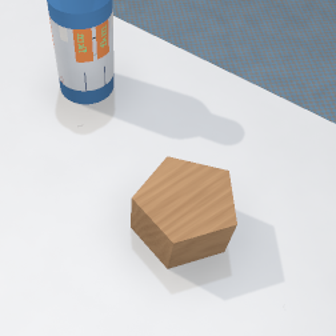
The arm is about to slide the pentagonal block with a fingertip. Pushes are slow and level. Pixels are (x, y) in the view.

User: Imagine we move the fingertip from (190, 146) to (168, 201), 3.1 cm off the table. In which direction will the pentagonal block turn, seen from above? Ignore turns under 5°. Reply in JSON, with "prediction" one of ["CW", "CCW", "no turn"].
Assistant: {"prediction": "CCW"}
